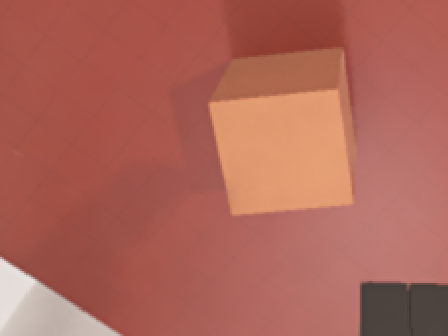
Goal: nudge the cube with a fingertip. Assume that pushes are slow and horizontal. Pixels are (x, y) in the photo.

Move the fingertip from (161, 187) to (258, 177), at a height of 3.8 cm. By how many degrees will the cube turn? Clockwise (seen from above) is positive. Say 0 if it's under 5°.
-19

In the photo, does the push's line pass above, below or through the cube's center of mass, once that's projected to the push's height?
Below it

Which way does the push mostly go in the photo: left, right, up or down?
right
